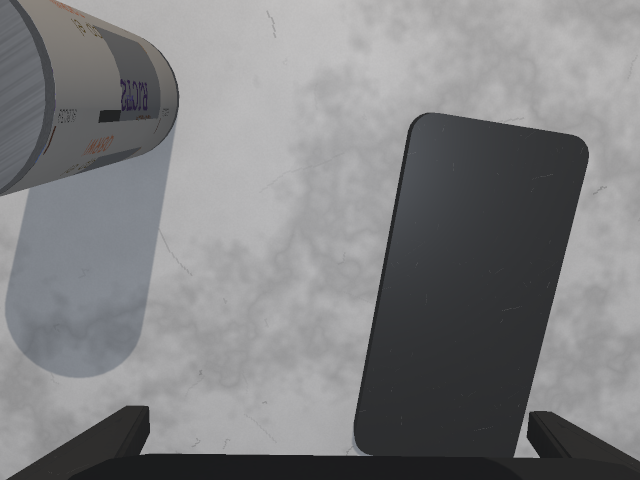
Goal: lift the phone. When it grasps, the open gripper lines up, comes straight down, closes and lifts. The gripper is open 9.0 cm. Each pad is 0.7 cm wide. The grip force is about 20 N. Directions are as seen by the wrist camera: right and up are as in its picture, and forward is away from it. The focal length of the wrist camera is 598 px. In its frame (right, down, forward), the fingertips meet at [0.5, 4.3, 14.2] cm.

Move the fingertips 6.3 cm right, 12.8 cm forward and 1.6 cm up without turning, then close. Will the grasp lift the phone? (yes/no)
yes

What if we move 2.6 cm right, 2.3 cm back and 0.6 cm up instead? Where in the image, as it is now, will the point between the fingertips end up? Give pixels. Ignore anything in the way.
[473, 426]

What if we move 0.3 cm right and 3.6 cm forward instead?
[345, 385]

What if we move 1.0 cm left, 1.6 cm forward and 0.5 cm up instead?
[299, 383]

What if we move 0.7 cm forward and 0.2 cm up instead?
[339, 404]

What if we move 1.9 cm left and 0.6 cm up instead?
[260, 398]
